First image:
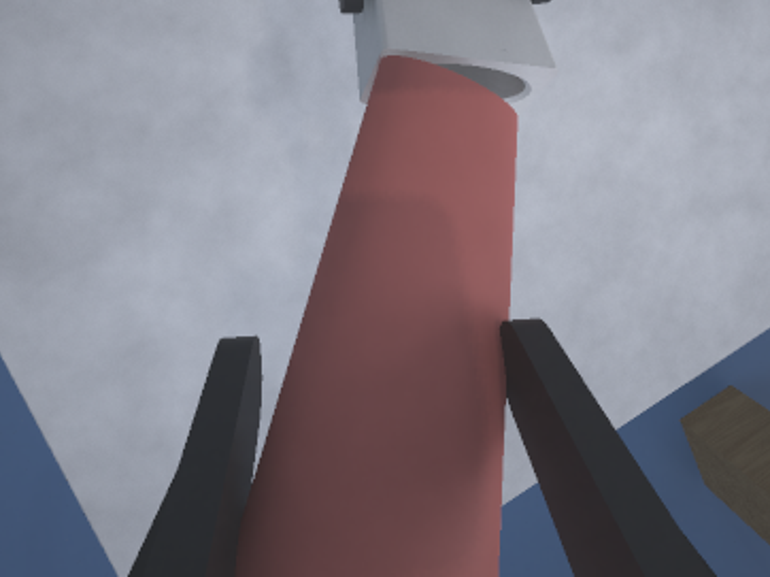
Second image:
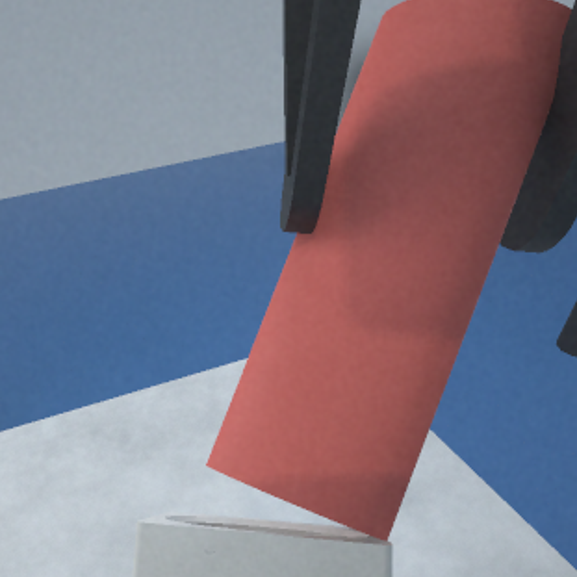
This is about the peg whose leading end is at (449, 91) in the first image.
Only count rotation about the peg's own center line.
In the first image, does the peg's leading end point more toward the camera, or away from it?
Away

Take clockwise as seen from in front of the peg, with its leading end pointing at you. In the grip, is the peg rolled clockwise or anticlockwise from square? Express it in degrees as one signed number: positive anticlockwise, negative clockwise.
+21

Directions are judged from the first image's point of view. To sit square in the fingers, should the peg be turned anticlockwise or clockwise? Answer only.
Anticlockwise

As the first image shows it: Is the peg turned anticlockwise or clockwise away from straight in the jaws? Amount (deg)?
21° clockwise

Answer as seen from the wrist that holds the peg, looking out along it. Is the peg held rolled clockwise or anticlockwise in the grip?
Clockwise
